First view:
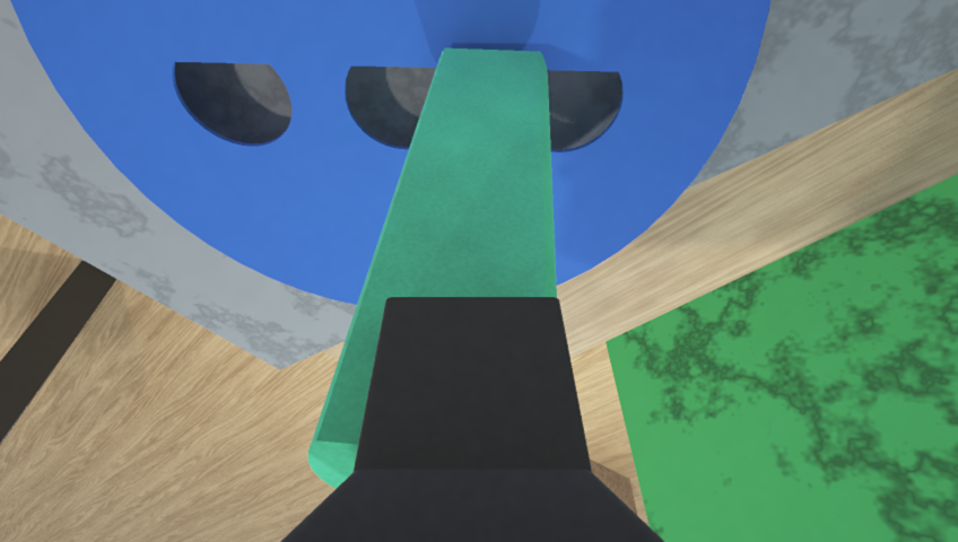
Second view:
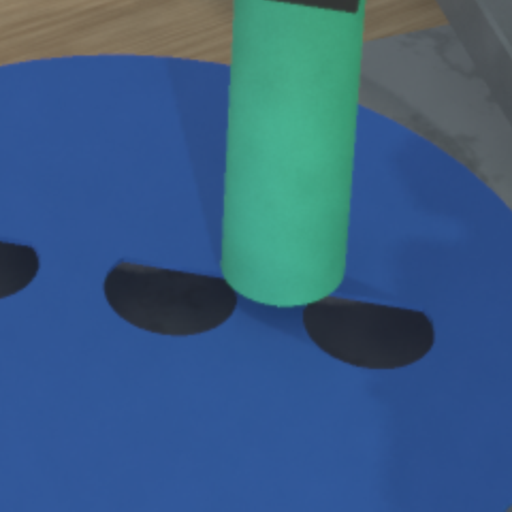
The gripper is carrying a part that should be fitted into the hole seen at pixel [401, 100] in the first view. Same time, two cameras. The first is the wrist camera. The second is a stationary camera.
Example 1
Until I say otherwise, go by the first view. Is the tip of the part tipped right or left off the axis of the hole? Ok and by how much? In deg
right, 5°
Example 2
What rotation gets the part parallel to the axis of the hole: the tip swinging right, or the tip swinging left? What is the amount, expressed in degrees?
left, 5°
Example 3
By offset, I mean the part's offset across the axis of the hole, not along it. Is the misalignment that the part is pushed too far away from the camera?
No
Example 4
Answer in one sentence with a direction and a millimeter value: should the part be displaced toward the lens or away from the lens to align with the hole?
It should be displaced 13 mm away from the lens.
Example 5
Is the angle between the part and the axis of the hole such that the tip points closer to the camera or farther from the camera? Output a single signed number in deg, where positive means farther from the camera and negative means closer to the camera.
-1
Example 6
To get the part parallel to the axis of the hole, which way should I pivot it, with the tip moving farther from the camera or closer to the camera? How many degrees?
farther, 1°
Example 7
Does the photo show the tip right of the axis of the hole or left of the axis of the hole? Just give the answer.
right
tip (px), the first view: (491, 82)
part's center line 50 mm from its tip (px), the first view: (477, 180)
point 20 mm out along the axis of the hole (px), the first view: (394, 132)
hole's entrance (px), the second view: (170, 290)
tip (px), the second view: (283, 265)
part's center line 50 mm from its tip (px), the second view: (292, 113)
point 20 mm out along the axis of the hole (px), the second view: (179, 231)
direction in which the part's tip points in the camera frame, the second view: [-0.06, 0.89, 0.45]
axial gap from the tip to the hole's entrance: 7 mm
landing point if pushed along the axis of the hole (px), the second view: (279, 285)
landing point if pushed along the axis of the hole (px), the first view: (490, 72)
